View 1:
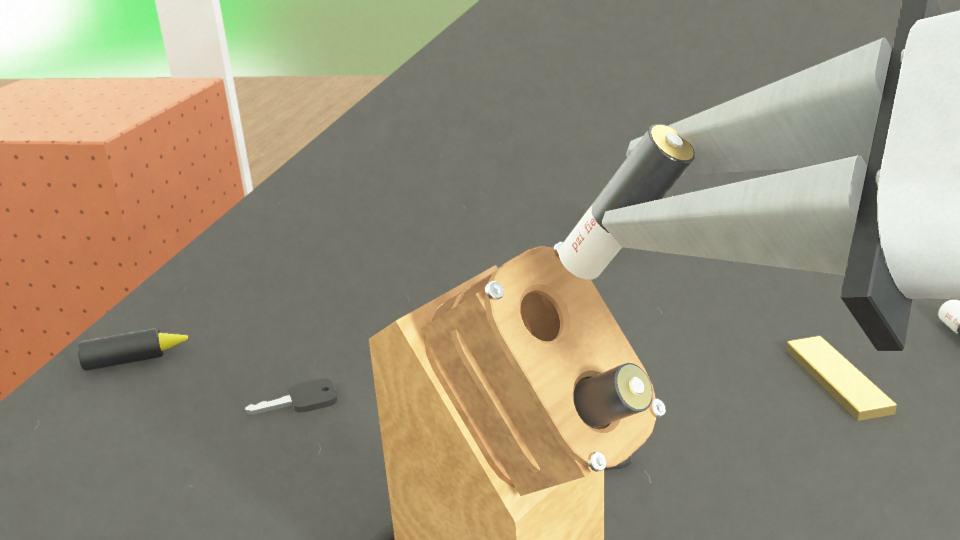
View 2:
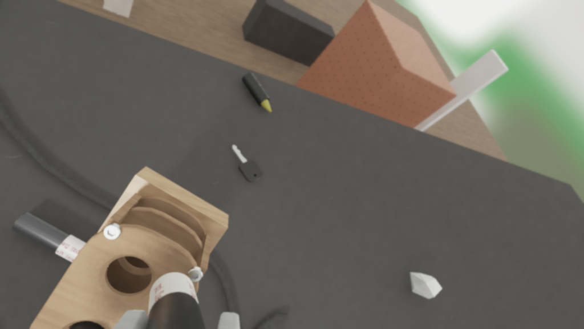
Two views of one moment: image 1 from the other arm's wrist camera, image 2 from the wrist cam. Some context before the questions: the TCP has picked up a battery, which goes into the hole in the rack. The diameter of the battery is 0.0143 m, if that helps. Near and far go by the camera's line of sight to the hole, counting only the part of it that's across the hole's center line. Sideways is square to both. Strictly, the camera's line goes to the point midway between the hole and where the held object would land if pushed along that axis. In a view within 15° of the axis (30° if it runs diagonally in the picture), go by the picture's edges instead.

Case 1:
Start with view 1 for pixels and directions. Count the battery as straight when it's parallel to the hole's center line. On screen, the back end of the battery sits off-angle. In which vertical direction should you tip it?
Down

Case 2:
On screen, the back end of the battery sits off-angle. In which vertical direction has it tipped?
Up

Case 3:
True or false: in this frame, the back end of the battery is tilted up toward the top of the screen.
True

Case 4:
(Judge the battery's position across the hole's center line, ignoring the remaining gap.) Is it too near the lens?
No

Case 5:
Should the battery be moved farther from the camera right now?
No

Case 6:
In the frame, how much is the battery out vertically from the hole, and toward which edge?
8.6 mm, toward the top edge

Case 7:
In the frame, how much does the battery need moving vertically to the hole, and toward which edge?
8.6 mm, toward the bottom edge
